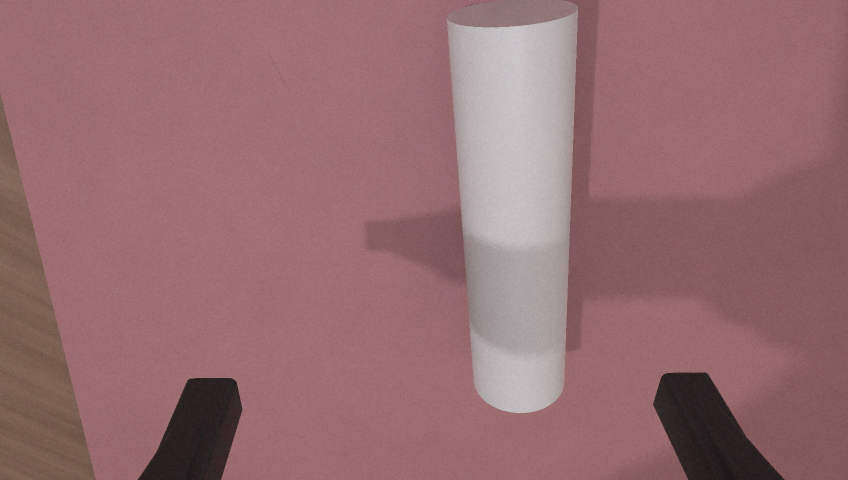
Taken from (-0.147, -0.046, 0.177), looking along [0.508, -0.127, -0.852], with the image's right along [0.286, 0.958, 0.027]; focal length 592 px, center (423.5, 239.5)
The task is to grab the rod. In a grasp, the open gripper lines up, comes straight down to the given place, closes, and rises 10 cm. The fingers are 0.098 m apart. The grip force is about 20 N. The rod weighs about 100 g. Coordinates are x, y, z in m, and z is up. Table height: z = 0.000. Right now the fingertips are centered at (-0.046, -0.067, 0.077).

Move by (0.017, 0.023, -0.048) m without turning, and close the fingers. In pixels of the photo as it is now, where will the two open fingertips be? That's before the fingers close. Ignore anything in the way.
(368, 301) and (678, 298)

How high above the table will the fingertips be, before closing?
0.029 m

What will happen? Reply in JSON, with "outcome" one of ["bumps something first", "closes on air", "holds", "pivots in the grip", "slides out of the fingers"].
{"outcome": "slides out of the fingers"}

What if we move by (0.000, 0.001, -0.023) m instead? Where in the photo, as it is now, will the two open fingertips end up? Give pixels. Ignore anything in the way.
(265, 329) and (631, 326)

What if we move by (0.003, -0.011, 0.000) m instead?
(204, 414) and (611, 409)
